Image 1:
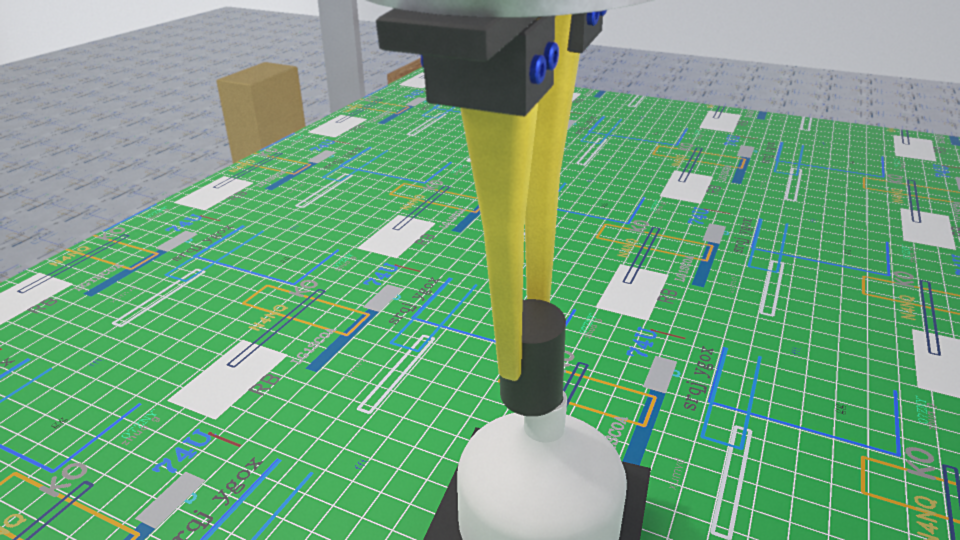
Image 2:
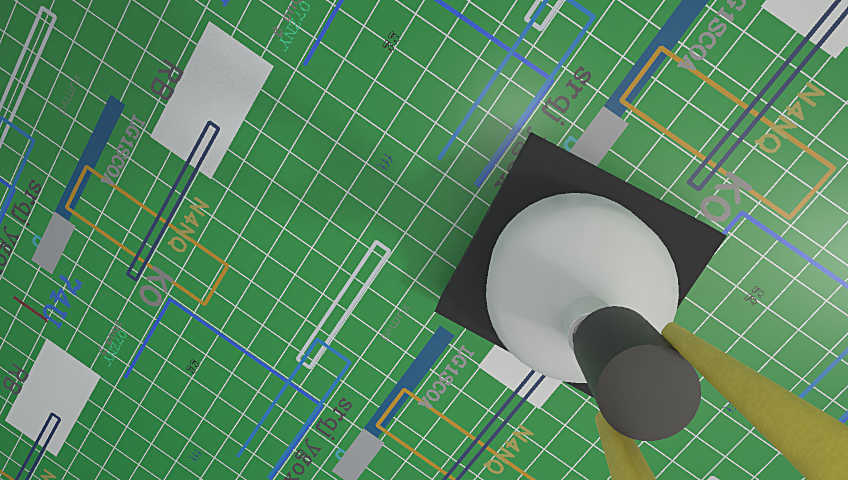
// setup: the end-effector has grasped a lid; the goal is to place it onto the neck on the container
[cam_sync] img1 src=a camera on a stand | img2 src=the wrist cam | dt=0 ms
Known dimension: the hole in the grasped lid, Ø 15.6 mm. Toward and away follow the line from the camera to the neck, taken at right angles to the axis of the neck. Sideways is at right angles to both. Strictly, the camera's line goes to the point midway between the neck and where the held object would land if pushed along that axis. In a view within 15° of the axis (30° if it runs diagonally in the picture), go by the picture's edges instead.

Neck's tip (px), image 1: (546, 397)
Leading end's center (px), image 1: (531, 393)
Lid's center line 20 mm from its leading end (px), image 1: (531, 348)
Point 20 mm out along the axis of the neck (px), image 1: (549, 348)
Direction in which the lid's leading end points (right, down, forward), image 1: [0.04, 0.80, 0.60]
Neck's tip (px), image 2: (594, 337)
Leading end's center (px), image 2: (613, 344)
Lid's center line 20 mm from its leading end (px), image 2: (633, 372)
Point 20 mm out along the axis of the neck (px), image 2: (606, 370)
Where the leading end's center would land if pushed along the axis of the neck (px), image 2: (613, 343)
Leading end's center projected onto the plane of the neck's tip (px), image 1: (531, 395)
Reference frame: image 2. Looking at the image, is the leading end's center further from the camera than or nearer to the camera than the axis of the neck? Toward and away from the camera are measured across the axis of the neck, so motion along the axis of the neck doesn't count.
Further
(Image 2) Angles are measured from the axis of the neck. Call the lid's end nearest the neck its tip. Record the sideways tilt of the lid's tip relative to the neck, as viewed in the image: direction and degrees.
Left, 5°
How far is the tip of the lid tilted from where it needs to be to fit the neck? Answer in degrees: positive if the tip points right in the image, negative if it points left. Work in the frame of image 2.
-5°
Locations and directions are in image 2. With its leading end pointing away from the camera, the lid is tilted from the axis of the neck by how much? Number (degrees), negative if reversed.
3
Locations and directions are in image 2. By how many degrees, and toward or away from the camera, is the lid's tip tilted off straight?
3 degrees, away from the camera.
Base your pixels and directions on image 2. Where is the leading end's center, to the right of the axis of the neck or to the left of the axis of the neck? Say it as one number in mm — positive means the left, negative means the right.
-3.8
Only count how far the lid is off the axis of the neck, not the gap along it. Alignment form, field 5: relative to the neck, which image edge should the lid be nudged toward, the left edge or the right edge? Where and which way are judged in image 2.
Left edge
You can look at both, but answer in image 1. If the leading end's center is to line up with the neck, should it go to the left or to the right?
Right
